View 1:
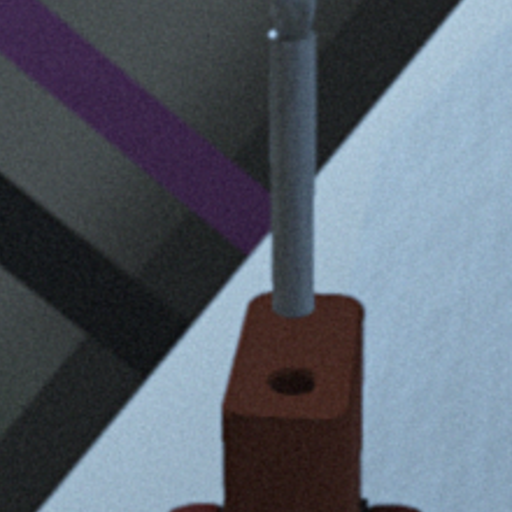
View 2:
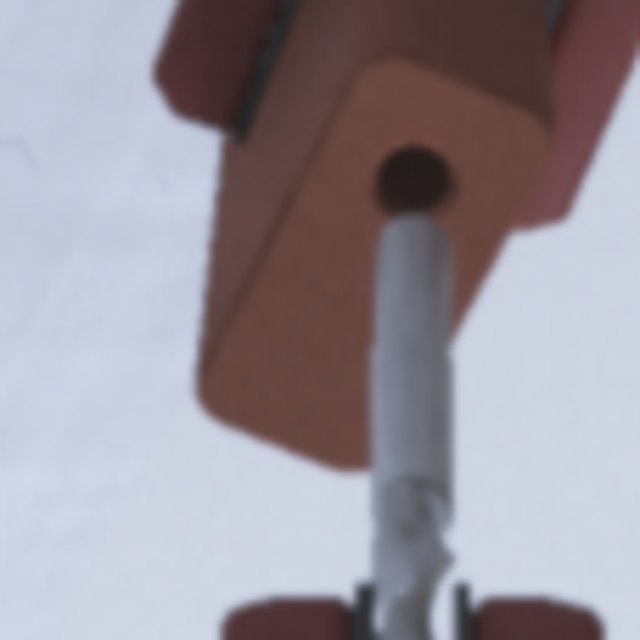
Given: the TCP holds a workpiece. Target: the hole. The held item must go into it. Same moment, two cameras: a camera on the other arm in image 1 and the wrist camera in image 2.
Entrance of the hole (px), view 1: [293, 381]
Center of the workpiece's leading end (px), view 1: [293, 310]
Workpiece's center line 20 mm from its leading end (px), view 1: [292, 125]
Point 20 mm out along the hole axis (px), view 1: [292, 203]
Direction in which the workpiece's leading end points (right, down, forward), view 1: [0.00, 0.91, 0.41]
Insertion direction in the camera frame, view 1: [0.00, 0.91, 0.41]
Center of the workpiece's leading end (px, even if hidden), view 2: [414, 245]
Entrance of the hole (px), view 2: [414, 182]
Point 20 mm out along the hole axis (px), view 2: [413, 344]
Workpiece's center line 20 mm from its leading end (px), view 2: [413, 420]
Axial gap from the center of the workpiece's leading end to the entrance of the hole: 8.2 mm
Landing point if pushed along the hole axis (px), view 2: [414, 182]
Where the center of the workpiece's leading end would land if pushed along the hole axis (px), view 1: [293, 381]
